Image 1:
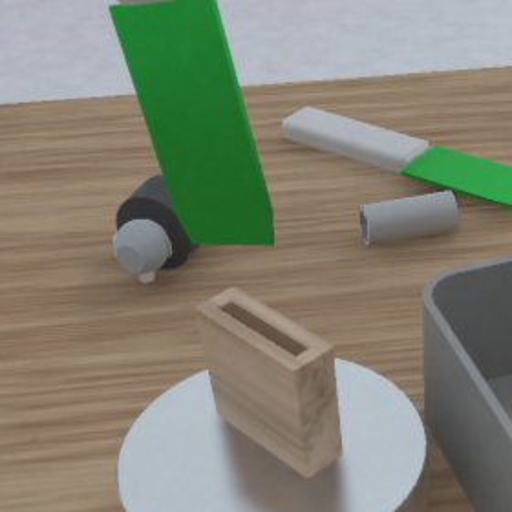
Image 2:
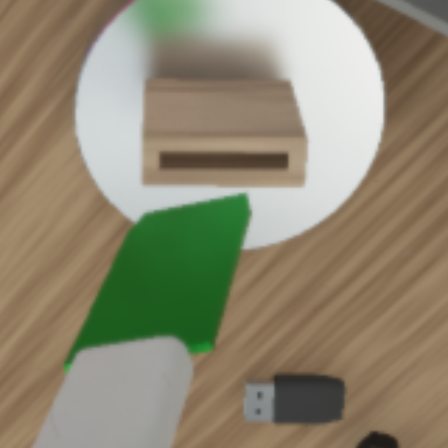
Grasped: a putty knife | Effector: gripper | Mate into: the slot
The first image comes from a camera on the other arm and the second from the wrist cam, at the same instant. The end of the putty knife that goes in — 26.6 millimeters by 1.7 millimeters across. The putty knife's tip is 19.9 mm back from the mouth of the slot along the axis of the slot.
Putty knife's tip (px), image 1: (232, 244)
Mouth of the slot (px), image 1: (262, 326)
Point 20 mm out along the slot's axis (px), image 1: (251, 254)
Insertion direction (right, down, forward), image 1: [0.03, 0.74, 0.67]
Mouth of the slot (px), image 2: (224, 162)
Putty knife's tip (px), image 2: (196, 204)
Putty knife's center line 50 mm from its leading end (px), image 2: (141, 344)
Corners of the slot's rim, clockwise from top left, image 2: (160, 153), (288, 154), (287, 170), (160, 169)
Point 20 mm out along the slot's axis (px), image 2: (229, 204)
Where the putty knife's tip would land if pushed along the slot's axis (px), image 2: (193, 161)
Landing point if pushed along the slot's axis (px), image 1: (244, 315)
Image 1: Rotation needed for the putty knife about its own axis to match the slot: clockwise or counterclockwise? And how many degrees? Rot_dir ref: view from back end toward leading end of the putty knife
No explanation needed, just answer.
Clockwise, 19 degrees
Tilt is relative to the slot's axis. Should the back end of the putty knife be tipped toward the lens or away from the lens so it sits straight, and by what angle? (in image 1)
Toward the lens, 10°
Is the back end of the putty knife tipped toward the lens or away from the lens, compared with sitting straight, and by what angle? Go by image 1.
Away from the lens, 10°
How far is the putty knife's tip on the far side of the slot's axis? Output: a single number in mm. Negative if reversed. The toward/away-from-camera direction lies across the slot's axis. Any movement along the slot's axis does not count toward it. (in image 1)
+6
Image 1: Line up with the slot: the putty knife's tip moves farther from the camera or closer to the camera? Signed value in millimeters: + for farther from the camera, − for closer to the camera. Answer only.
-6
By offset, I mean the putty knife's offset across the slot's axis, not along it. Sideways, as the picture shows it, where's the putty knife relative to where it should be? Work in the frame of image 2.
Too far left
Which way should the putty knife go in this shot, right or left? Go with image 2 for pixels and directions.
It should go right.
